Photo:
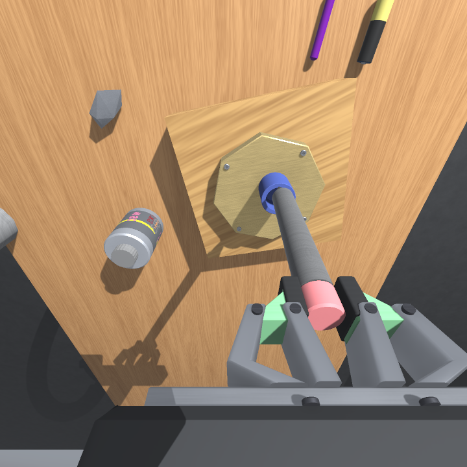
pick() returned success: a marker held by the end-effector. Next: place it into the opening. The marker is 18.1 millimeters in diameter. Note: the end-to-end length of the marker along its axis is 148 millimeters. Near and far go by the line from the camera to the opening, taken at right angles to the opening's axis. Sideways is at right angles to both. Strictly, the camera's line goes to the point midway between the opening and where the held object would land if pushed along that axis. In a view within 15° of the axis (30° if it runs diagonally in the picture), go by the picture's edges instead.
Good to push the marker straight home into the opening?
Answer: No. Move the marker 4.8 mm left and 13.4 mm away from the camera. Then slide it straight in.

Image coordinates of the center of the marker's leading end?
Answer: (278, 187)

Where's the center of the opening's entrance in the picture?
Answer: (278, 199)

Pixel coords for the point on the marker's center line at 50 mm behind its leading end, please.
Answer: (287, 211)

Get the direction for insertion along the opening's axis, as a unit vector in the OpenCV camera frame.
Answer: [0.00, -0.55, 0.83]

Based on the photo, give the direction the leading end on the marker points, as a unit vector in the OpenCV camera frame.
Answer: [0.04, -0.55, 0.84]

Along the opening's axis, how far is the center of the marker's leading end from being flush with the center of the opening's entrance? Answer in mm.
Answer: 2.8 mm

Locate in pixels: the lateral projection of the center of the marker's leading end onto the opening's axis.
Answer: (278, 200)

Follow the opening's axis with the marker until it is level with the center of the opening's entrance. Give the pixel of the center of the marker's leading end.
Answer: (278, 186)
